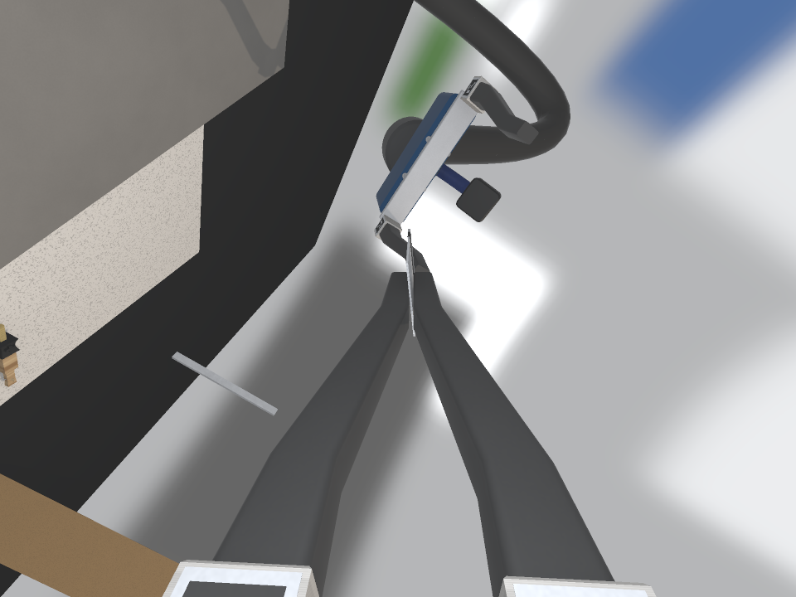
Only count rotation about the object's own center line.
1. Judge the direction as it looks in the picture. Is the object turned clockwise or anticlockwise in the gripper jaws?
anticlockwise
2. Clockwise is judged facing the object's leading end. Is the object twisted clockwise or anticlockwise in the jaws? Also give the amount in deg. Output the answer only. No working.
clockwise, 5°
